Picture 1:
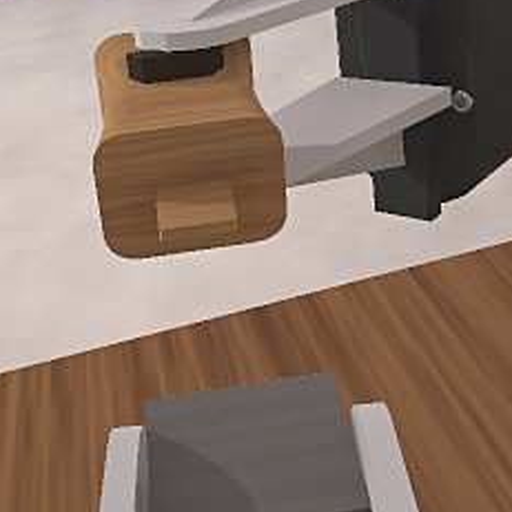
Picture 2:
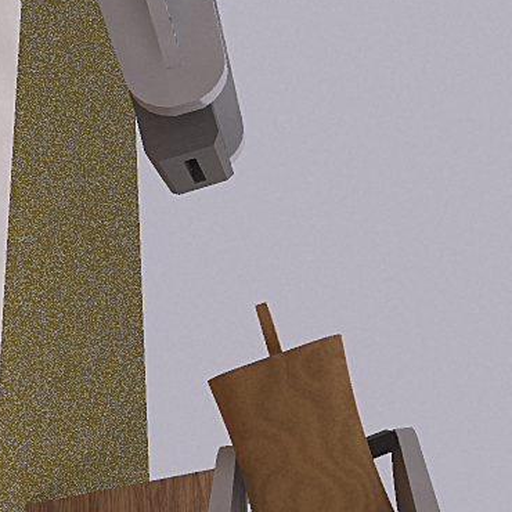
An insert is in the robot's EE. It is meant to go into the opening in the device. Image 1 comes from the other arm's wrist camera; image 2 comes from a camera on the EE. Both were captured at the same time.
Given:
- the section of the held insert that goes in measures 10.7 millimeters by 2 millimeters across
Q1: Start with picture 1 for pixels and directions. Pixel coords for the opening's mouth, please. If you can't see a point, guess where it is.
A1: (243, 419)

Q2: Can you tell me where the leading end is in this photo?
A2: (198, 230)

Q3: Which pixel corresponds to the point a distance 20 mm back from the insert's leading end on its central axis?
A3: (186, 151)

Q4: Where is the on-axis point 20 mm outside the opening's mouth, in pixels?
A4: (222, 297)

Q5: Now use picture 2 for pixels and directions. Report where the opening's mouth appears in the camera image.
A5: (195, 171)

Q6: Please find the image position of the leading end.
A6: (262, 308)

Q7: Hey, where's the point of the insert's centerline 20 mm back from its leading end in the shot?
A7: (297, 424)

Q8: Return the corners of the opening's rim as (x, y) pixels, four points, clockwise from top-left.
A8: (183, 161), (195, 157), (206, 180), (195, 183)

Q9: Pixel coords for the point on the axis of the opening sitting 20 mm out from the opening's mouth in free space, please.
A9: (222, 269)

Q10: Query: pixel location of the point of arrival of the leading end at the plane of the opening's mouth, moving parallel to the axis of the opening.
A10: (221, 167)

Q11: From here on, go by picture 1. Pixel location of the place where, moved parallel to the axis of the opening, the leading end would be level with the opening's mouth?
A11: (223, 389)

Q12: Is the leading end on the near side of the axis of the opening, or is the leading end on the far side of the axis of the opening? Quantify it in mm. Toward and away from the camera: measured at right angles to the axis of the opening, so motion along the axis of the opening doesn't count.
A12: Near side, 4.8 mm

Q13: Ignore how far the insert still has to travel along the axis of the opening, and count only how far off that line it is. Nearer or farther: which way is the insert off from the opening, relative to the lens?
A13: Nearer

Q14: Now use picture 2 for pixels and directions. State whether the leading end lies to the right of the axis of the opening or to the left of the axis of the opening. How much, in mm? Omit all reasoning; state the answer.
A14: Right, 4.8 mm
